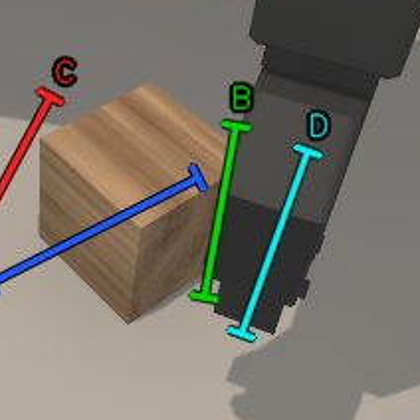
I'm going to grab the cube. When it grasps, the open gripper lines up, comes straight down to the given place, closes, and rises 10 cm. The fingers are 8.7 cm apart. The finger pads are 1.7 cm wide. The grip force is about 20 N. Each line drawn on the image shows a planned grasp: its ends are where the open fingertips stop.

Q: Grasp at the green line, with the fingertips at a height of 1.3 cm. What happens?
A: It slips out as the fingers close.
